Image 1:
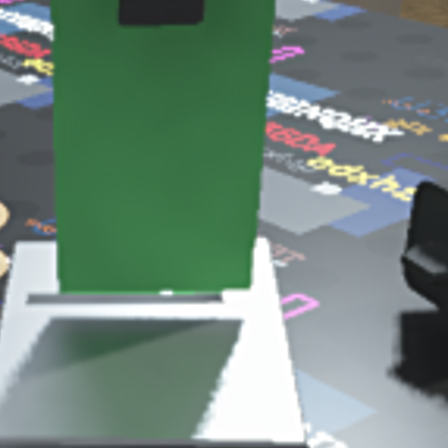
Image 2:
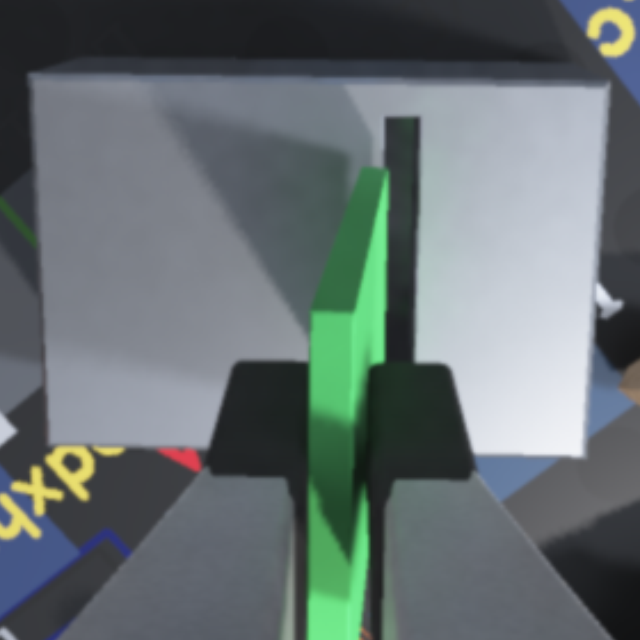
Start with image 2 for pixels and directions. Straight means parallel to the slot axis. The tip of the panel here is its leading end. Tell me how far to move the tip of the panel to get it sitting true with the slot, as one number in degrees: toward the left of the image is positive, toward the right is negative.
2°

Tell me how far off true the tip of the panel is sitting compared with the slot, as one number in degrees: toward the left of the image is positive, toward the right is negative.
-2°

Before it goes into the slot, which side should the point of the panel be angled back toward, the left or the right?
It should be angled back toward the left.

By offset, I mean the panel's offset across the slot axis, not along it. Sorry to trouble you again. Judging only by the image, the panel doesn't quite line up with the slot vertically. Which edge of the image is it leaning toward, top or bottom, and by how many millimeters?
Bottom, 6.1 mm

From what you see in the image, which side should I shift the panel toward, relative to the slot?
The right

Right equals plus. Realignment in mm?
4.0 mm

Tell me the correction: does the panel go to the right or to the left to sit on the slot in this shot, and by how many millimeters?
To the right, 4.0 millimeters
